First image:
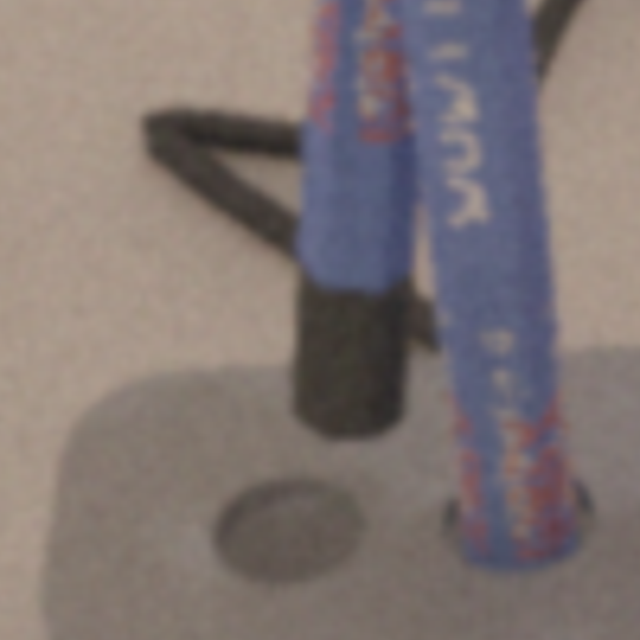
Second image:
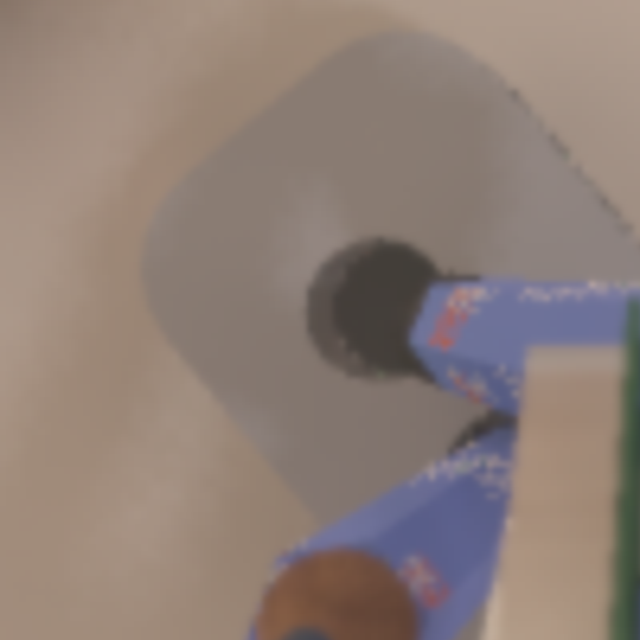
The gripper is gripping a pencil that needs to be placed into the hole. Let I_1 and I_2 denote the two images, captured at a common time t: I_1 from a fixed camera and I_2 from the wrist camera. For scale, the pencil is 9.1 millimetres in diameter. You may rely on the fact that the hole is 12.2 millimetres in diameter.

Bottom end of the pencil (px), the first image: [347, 418]
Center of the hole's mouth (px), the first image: [287, 530]
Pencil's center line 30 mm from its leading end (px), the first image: [368, 80]
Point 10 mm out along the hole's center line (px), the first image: [273, 436]
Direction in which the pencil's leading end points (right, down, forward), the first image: [-0.08, 0.89, 0.45]
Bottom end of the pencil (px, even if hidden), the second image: [445, 329]
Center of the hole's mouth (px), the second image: [377, 310]
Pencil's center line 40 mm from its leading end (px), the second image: [515, 343]
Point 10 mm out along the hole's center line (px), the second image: [361, 312]
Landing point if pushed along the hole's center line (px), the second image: [456, 327]
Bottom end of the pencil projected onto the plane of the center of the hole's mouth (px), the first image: [357, 490]

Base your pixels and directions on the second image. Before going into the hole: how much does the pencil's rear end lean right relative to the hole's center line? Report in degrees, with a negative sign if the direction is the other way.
+13.0

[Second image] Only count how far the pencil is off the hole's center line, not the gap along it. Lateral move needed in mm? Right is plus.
-6.6 mm

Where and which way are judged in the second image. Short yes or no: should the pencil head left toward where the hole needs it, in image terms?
Yes
